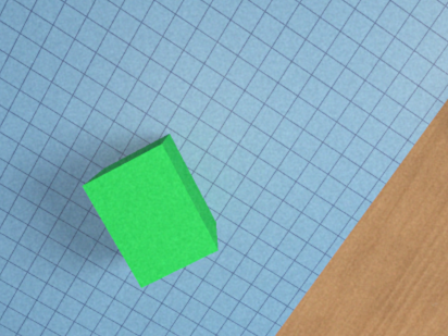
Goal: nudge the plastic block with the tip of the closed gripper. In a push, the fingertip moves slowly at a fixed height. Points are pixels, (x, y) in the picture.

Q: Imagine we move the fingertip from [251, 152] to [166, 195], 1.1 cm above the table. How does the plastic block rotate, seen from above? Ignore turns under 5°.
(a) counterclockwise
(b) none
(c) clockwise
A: b
